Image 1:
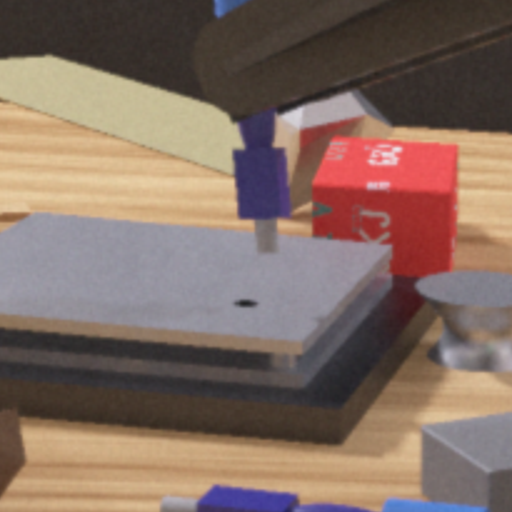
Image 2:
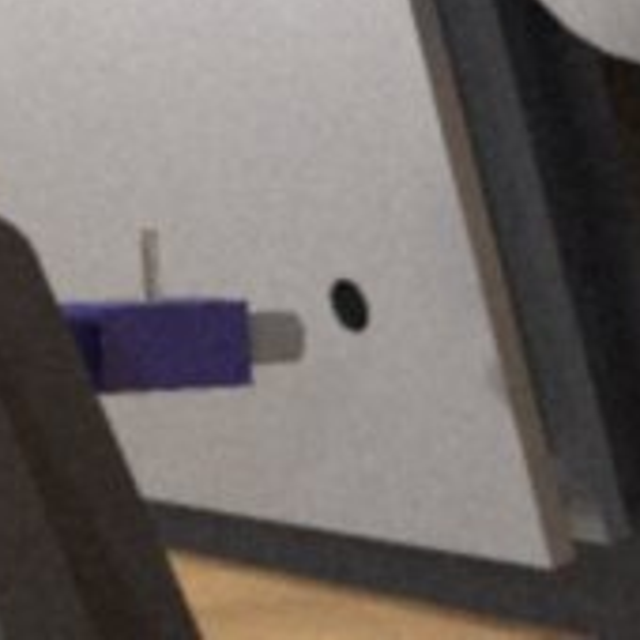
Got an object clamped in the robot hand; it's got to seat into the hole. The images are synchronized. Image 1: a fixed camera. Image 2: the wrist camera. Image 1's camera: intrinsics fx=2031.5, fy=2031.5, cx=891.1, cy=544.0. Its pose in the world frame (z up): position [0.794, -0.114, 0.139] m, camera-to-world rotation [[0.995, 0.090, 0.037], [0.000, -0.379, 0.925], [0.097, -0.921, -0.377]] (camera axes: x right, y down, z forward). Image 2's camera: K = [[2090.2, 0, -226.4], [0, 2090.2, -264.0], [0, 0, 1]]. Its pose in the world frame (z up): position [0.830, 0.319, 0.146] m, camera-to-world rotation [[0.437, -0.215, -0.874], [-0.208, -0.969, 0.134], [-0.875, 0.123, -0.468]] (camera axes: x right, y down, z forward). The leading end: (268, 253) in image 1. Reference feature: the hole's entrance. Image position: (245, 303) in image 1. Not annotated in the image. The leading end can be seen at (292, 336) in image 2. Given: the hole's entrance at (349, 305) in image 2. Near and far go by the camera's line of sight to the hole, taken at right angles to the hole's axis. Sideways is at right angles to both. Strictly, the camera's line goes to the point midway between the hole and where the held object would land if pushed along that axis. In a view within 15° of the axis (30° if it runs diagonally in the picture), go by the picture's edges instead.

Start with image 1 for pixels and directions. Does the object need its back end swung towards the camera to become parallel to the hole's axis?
yes
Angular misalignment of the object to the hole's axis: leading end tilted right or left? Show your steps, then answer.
Leading end at (268, 253)
20 mm back along its center line: (259, 151)
If it were straight, that would be at (266, 153)
The difference has a component of 6.9 px left
At about 5.31 px/mm, that's 6.9 / 5.31 = 1.3 mm
Its back end leans asin(1.3 / 20) = 4° that way, so its leading end points right
Final answer: right
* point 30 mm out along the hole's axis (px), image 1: (242, 155)
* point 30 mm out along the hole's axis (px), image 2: (84, 394)
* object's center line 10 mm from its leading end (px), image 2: (190, 341)
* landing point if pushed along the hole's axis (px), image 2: (384, 305)
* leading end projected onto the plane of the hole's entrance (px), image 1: (269, 305)
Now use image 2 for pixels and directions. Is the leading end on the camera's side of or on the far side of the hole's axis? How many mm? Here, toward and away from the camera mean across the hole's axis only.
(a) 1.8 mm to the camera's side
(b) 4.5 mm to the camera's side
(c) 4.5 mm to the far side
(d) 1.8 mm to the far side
b
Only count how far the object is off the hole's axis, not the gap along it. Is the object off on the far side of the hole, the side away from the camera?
No
